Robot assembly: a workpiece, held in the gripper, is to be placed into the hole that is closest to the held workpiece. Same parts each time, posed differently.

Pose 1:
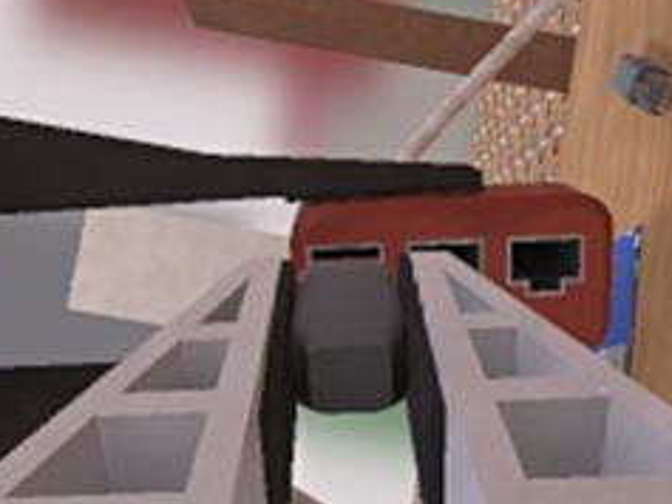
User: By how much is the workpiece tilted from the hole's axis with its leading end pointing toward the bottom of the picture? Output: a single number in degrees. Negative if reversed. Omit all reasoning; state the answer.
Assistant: 0.0
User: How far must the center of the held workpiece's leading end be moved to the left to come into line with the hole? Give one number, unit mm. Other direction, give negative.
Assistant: 0
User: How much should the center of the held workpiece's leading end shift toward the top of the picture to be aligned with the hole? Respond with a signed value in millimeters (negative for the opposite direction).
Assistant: 0
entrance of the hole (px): x=345, y=268

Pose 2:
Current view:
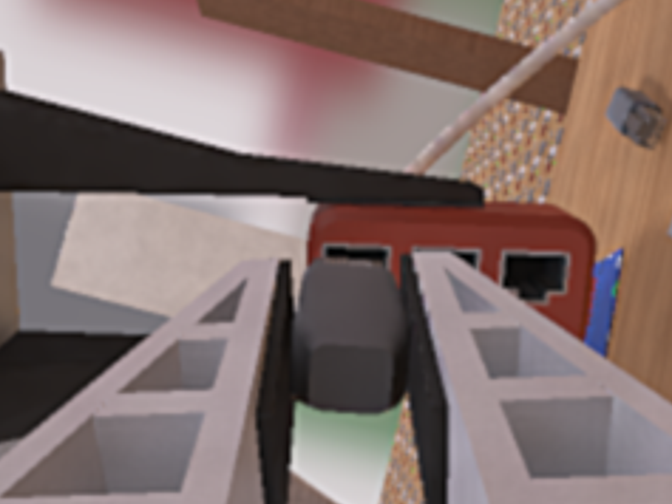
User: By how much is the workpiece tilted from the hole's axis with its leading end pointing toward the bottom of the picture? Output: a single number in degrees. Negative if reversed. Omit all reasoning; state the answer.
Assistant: 0.0
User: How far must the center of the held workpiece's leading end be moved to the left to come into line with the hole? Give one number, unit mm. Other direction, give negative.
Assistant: -2
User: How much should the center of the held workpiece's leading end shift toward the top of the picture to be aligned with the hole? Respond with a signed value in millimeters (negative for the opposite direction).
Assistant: -3
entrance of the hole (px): x=355, y=265

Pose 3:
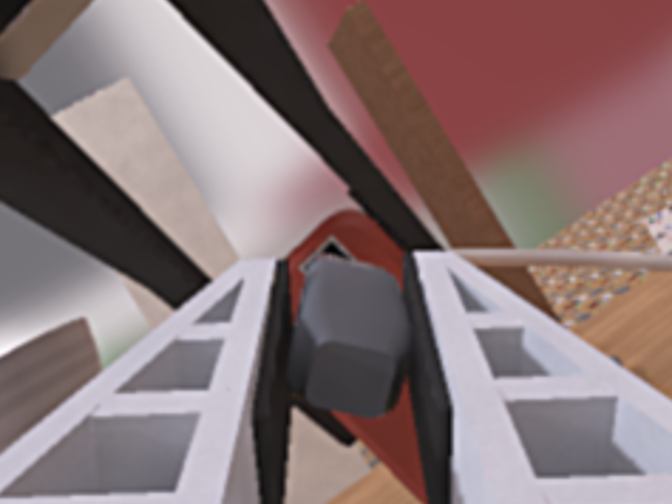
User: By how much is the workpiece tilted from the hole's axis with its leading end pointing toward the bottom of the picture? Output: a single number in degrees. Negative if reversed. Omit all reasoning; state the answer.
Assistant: -7.7
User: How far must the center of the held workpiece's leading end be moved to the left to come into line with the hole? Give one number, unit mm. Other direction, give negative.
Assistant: +1
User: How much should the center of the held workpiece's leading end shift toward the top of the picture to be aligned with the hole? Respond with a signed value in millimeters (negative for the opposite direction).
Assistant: -1
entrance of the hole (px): x=341, y=277

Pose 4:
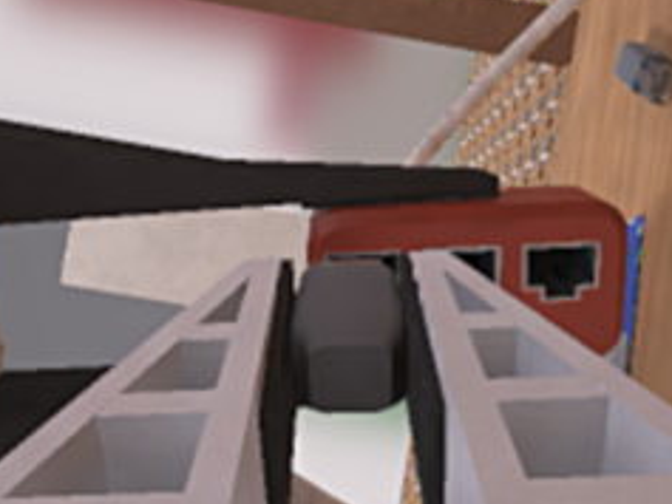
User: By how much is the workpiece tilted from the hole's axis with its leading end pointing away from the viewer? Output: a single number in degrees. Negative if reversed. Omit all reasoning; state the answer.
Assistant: +2.1
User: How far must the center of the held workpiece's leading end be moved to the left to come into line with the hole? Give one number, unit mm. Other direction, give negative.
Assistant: -3
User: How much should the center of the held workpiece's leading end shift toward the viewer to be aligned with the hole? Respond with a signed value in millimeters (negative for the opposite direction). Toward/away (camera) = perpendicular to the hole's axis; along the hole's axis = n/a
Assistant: -2
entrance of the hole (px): x=362, y=275

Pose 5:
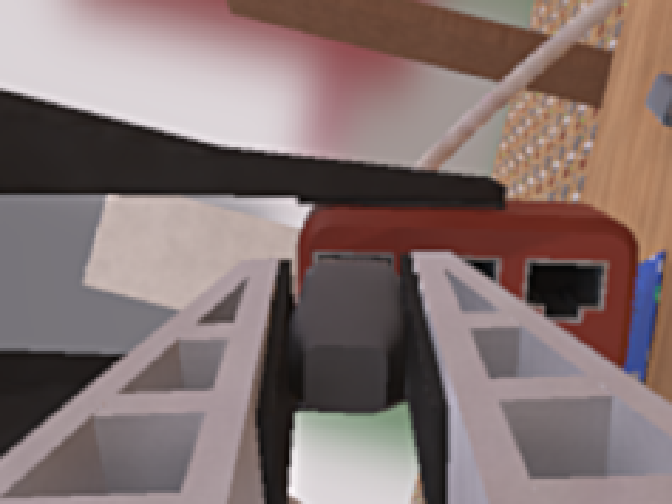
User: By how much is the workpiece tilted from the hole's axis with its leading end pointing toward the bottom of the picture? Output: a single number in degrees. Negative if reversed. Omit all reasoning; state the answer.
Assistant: 0.0
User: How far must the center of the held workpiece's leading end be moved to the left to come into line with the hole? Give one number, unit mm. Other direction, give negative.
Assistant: 0
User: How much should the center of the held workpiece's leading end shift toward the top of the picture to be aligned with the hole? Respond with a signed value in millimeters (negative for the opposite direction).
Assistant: 0
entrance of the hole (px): x=353, y=277

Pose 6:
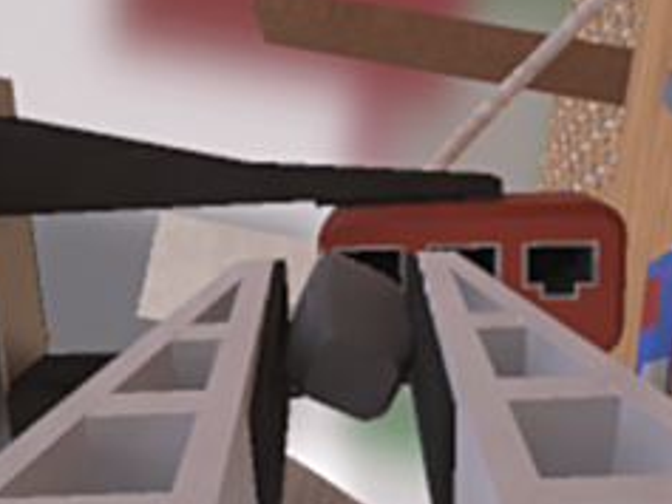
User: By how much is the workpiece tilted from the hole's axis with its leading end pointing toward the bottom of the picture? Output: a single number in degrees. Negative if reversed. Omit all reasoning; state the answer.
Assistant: -1.1
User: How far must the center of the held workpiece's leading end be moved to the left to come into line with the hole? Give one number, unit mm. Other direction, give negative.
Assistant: -3
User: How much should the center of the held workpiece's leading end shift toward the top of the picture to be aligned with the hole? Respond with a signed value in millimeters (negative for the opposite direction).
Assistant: -2
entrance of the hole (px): x=368, y=268

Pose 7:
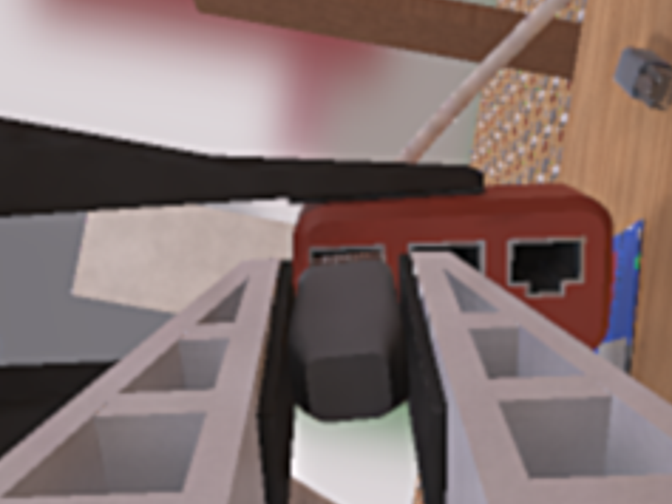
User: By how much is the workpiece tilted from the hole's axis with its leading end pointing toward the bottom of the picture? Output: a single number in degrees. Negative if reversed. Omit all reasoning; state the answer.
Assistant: -1.6
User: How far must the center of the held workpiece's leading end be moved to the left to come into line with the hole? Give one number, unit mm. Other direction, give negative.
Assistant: 0
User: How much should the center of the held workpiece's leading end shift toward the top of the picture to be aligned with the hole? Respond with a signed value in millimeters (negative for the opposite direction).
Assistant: -2
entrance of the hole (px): x=347, y=269

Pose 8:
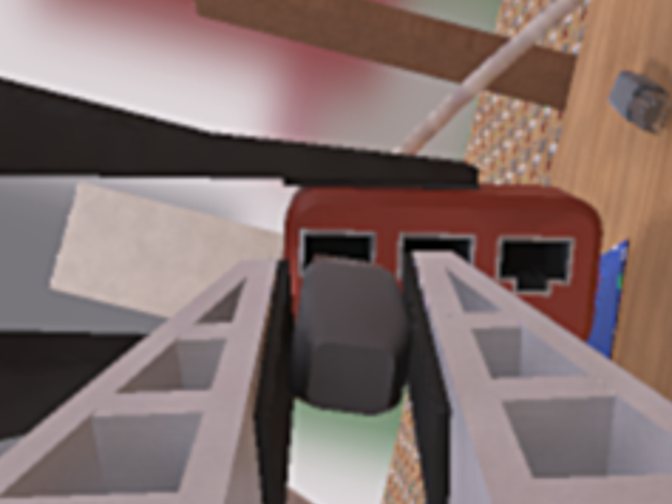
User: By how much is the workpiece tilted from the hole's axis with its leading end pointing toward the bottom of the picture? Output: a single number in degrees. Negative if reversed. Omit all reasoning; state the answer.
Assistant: 0.0
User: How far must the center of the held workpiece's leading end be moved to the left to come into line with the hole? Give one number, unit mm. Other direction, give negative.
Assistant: +1
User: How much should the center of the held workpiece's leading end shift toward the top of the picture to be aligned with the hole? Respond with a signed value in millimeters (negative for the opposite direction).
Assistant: +2
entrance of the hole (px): x=337, y=254
